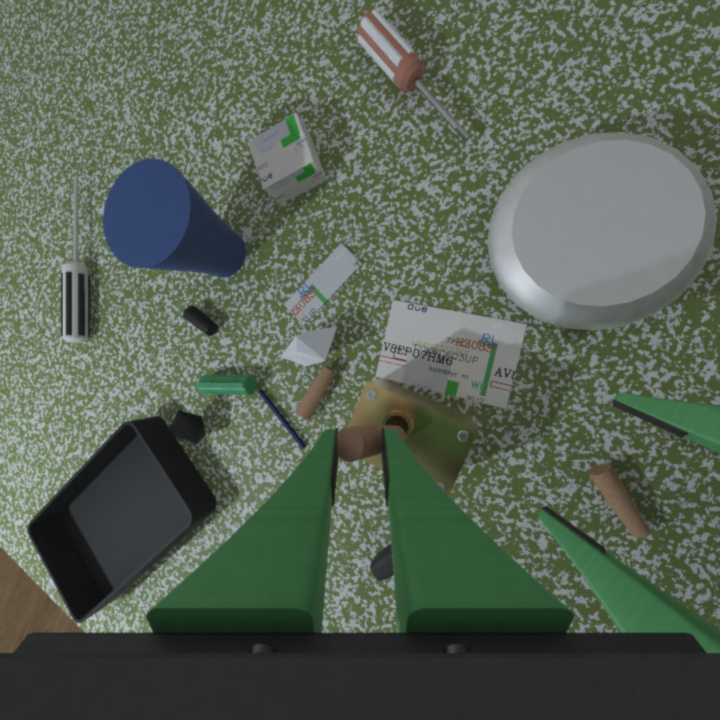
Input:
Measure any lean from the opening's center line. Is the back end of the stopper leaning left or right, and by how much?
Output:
Left, 18°

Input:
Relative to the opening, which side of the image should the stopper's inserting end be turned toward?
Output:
Left

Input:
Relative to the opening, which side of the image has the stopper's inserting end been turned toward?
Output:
Right

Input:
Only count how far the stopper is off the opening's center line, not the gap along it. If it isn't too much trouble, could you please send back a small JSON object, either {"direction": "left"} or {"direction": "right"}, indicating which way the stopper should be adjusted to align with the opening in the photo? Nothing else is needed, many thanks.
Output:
{"direction": "left"}

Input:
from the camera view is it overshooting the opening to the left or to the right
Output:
to the right

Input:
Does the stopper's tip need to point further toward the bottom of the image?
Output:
No

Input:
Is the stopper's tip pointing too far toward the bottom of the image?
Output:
Yes

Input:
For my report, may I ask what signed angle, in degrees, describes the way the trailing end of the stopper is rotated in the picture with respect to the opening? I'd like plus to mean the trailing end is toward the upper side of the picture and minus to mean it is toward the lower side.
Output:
+6°
